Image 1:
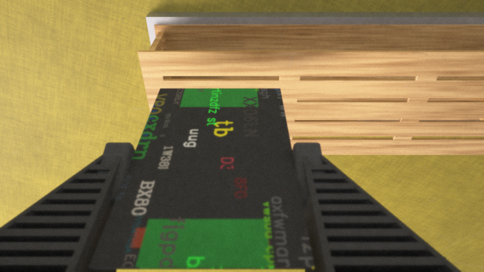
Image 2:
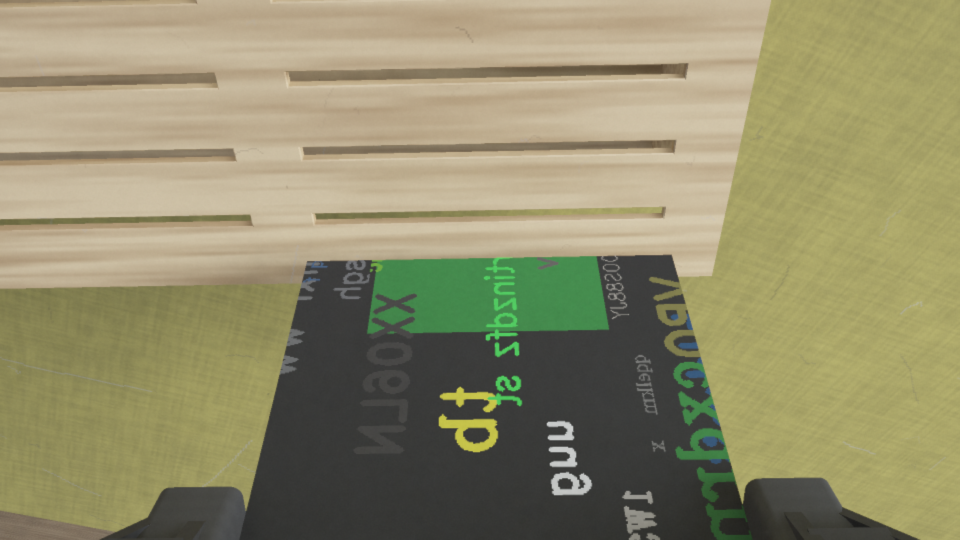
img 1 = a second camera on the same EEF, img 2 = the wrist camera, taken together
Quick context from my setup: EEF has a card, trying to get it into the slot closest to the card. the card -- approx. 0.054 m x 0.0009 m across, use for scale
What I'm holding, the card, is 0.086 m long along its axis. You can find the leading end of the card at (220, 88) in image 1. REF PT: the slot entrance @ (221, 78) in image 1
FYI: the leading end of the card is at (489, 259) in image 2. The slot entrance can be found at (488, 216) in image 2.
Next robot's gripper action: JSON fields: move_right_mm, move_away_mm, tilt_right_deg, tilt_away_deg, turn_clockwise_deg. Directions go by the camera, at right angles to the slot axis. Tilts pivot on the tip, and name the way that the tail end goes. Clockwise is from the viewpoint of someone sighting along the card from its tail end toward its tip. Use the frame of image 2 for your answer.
{"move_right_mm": 0.0, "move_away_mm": -0.2, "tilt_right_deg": 0, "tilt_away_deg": 0, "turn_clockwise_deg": 0}
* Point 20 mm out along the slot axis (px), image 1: (219, 100)
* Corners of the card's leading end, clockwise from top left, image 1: (163, 88), (277, 88), (277, 89), (163, 89)
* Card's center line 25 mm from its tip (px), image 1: (217, 121)
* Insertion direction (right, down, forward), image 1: [0.00, -0.62, 0.79]
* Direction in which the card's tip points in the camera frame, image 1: [0.00, -0.62, 0.79]
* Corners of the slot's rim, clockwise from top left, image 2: (313, 214), (663, 207), (661, 218), (315, 225)
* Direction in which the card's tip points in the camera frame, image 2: [0.00, -0.65, 0.76]
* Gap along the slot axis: 10.3 mm
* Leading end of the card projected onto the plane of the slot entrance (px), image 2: (488, 217)
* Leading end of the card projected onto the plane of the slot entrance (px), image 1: (221, 78)
